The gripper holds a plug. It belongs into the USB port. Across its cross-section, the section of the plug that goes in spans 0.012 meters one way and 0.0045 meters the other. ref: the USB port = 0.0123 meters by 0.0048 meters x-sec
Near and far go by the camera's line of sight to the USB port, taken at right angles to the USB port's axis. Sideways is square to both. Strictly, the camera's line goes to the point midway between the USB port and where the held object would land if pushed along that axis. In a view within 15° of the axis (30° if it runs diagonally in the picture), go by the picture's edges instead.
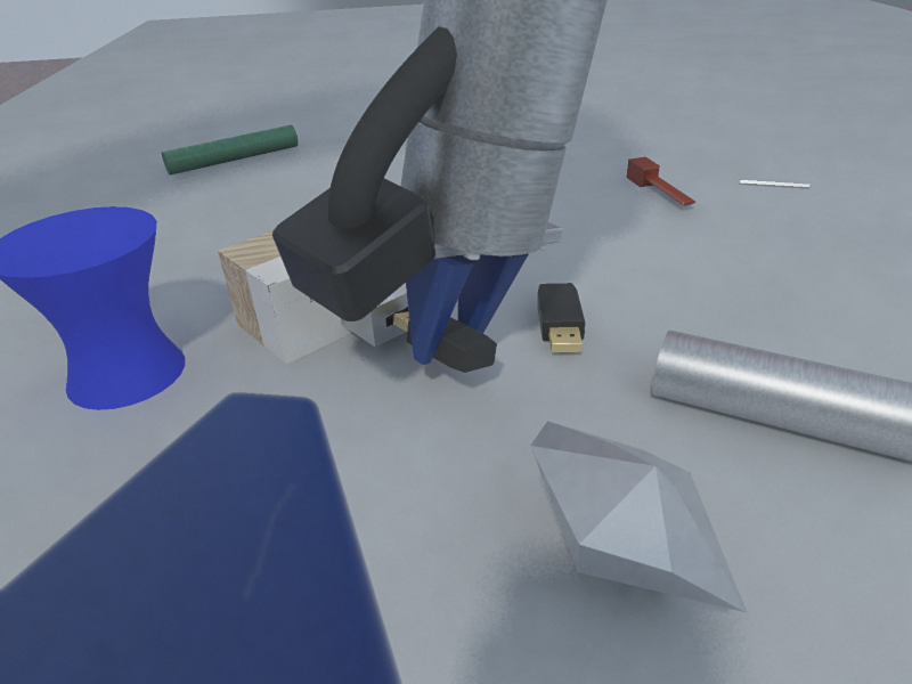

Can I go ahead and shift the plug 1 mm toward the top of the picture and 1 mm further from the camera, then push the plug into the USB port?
Not yet. That move goes the wrong way. Swing the plug's rear end 3 degrees further from the camera, pivoting on its leading end. Roll it 15 degrees anticlockwise, as seen from its rear end. Shift the plug 1 mm toward the bottom of the picture and 1 mm further from the camera. Then push it straight in.
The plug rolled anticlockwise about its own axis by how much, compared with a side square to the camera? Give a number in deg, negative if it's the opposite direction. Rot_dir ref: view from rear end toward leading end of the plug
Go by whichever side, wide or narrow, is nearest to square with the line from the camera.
30
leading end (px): (405, 317)
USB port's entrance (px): (397, 316)
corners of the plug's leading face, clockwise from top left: (393, 313), (417, 309), (416, 320), (392, 324)
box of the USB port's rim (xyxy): [385, 306, 410, 327]
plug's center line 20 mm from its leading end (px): (437, 334)
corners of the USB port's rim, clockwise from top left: (385, 317), (409, 306), (410, 315), (386, 327)
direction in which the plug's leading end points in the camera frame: [-0.66, -0.35, 0.66]
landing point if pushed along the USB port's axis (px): (397, 312)
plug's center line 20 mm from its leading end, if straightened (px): (437, 336)
